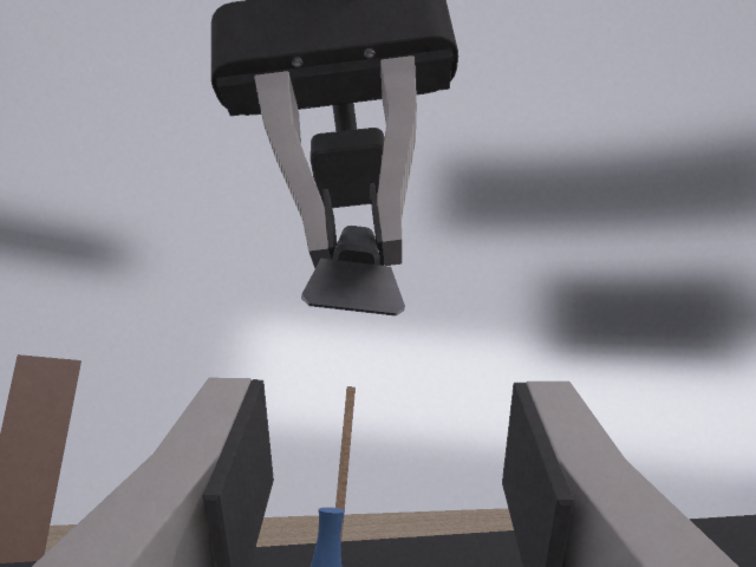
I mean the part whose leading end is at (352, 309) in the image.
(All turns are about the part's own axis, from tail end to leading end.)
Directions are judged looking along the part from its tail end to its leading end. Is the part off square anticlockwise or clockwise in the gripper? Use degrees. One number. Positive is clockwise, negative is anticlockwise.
-14
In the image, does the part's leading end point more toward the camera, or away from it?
Toward
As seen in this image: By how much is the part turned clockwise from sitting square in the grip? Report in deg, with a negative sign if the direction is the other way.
14
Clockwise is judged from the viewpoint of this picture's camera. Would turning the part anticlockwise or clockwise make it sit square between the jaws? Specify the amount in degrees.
Anticlockwise, 14°
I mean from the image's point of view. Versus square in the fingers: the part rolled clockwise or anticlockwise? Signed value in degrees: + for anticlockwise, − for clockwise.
-14
